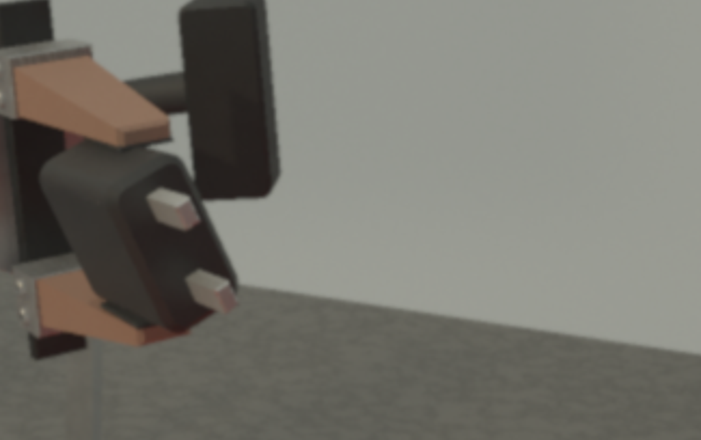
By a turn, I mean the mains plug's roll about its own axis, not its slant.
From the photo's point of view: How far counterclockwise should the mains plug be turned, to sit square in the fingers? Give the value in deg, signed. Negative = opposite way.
-19
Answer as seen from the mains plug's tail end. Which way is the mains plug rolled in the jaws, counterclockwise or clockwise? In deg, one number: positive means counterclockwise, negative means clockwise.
-19
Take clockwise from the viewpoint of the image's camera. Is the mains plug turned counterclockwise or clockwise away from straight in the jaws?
counterclockwise
